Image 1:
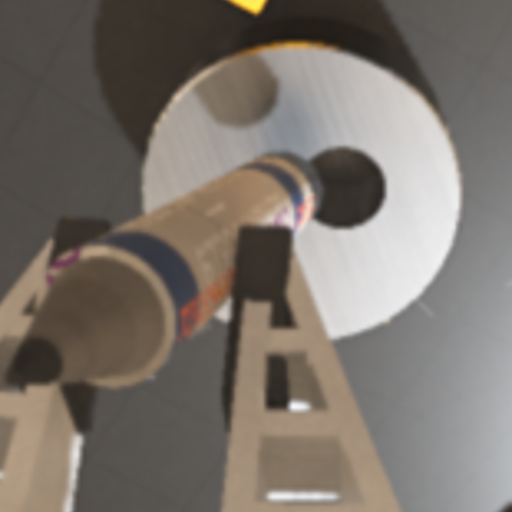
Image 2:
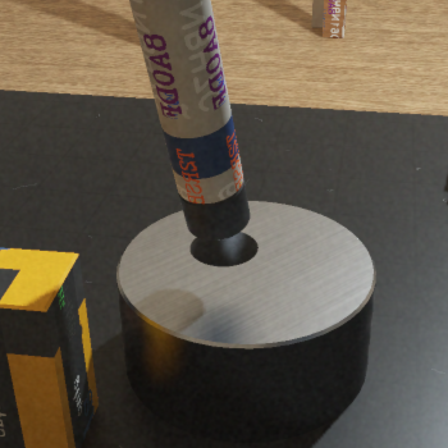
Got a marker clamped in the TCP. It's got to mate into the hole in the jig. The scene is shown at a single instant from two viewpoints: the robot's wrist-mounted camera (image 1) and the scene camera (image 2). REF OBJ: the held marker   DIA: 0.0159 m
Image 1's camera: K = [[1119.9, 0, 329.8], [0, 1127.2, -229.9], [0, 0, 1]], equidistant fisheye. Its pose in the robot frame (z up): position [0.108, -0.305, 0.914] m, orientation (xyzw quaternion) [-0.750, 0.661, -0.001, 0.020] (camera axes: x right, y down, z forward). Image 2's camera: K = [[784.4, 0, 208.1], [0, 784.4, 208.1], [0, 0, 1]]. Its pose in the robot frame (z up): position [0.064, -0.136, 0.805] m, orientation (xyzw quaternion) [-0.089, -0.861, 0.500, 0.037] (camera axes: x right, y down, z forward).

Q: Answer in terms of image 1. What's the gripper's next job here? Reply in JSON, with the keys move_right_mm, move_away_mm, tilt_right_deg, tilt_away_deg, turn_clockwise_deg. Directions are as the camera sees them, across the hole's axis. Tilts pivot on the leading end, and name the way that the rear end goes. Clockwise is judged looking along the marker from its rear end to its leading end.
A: {"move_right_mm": 12.0, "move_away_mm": 3.7, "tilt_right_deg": 8, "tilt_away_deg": 10, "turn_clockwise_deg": 0}
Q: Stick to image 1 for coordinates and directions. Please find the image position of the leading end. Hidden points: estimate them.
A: (281, 190)
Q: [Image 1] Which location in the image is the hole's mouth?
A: (342, 188)
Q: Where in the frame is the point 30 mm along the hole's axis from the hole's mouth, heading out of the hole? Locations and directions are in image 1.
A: (340, 242)
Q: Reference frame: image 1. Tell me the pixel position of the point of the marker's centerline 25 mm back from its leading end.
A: (254, 210)
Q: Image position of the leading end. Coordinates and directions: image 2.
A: (219, 221)
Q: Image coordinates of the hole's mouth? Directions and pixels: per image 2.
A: (223, 247)
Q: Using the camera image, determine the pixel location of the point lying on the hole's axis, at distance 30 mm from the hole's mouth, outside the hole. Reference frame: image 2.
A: (222, 147)
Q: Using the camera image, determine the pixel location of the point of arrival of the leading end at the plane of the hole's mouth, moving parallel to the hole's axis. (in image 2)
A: (220, 273)
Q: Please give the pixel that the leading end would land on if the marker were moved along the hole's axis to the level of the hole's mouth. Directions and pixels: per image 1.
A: (286, 165)
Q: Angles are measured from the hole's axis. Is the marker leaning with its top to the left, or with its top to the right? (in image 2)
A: Top to the left
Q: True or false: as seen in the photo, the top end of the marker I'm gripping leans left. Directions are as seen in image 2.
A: True
